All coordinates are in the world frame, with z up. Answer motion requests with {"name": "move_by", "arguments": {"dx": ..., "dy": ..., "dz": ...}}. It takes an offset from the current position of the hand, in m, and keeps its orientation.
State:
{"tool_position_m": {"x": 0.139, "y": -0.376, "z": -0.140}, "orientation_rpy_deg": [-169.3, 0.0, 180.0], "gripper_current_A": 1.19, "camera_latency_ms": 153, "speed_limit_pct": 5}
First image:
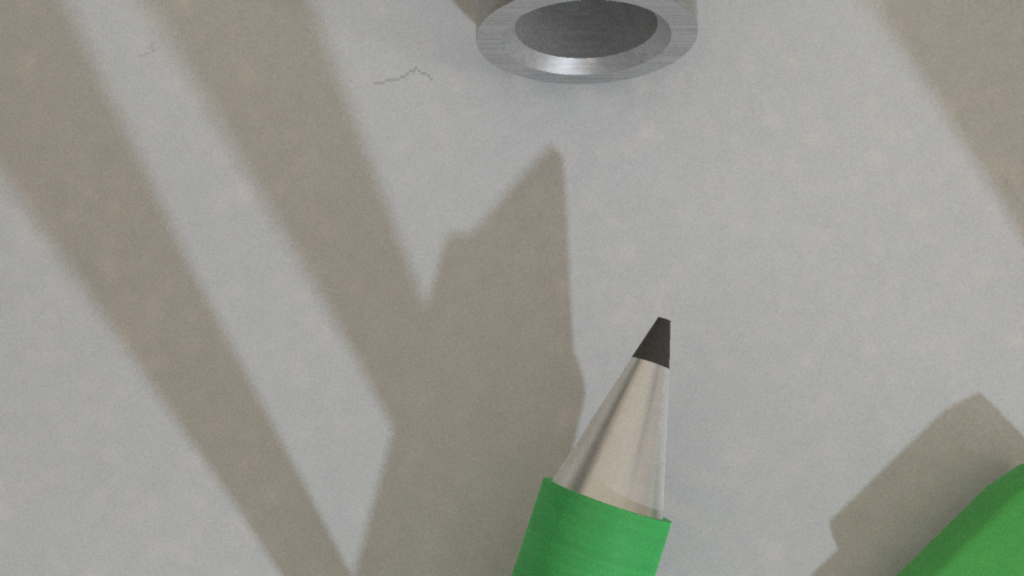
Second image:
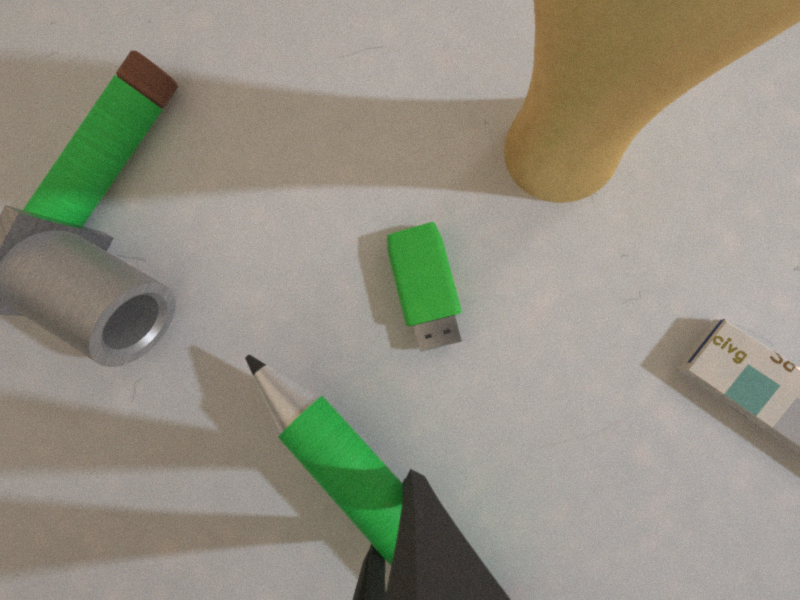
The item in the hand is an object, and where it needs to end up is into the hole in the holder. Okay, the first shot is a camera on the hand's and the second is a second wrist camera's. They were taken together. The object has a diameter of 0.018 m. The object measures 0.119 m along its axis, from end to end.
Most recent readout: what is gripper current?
1.19 A

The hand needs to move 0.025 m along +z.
{"name": "move_by", "arguments": {"dx": 0.000, "dy": 0.000, "dz": 0.025}}
